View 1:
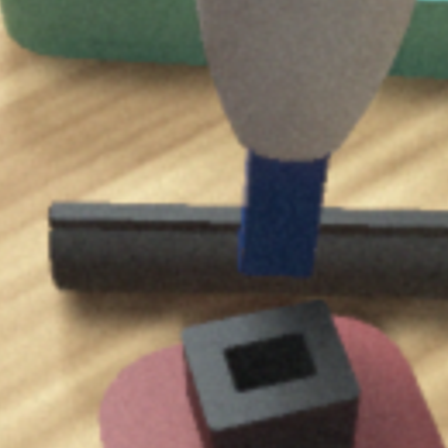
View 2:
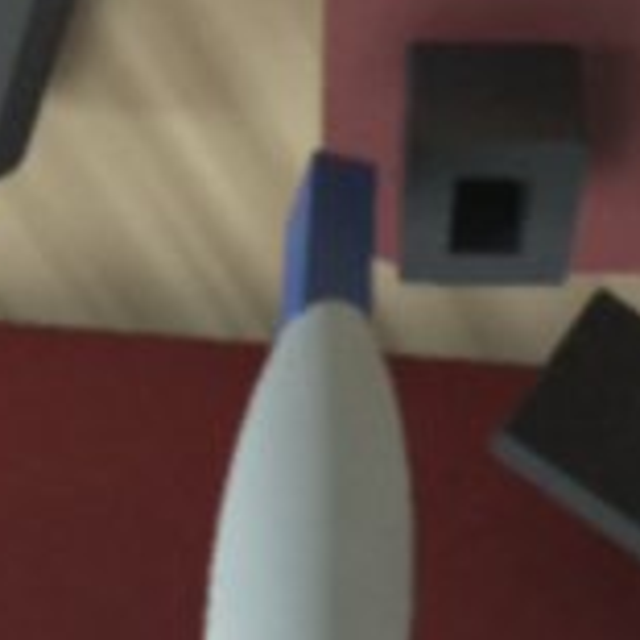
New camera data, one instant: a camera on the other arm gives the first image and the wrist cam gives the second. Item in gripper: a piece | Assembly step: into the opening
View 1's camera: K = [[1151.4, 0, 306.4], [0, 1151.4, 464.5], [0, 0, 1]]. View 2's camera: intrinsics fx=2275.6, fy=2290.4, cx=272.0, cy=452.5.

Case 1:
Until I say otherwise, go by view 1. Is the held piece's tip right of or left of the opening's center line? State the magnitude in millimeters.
0.5 mm right

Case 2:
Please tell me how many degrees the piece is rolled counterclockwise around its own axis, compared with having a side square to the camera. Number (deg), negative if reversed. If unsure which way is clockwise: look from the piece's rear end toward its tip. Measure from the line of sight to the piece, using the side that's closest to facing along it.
7

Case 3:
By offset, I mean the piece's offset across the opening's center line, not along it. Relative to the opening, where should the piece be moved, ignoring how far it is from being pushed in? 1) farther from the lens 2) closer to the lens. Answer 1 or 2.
2

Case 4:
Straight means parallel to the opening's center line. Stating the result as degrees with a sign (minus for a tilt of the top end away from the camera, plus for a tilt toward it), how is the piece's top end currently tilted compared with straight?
-3°

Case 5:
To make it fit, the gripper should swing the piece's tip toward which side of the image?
Right

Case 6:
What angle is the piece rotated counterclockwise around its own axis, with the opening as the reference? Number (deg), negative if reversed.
-14
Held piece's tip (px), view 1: (275, 260)
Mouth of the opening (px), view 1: (269, 361)
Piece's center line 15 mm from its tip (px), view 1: (288, 147)
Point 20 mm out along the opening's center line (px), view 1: (270, 223)
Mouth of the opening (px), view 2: (489, 217)
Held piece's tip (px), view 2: (331, 191)
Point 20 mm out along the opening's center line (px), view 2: (500, 435)
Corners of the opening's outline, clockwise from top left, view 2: (453, 176), (535, 178), (524, 256), (445, 255)
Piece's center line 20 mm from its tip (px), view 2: (320, 395)
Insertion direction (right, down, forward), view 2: [0.02, -0.81, 0.59]
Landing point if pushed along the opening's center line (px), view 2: (331, 178)
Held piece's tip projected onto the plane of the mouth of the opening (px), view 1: (275, 268)

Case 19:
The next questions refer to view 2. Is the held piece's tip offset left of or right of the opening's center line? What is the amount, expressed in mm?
11.6 mm left

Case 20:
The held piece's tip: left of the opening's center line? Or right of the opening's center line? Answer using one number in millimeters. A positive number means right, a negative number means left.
-11.6
